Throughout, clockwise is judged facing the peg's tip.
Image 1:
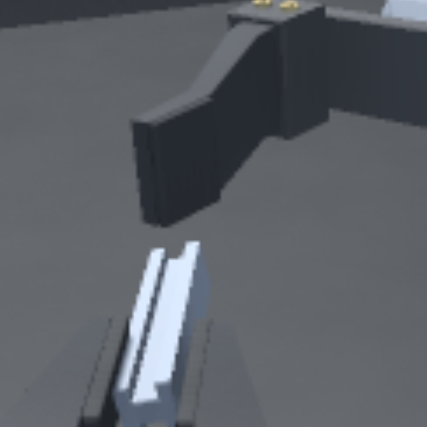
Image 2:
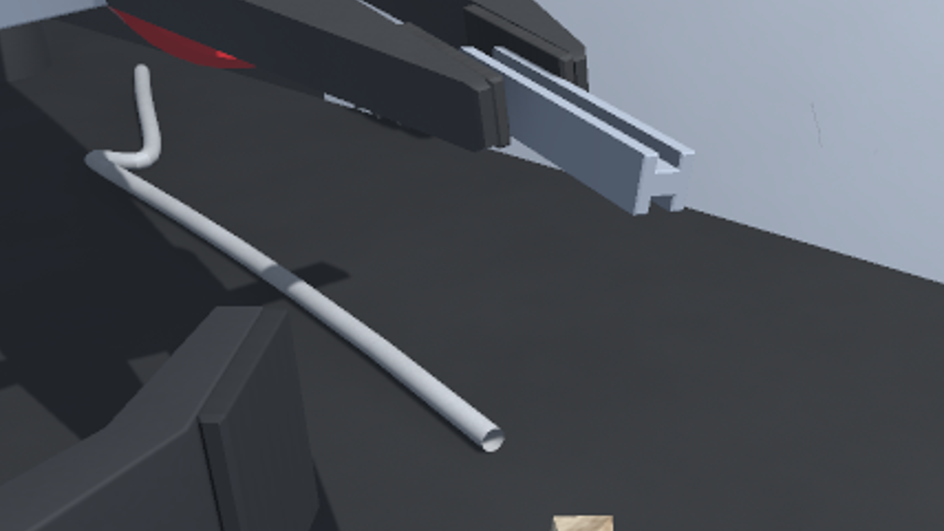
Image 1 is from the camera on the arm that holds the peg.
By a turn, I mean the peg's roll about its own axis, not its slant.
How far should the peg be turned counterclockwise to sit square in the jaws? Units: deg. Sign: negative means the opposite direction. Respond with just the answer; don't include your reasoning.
+15
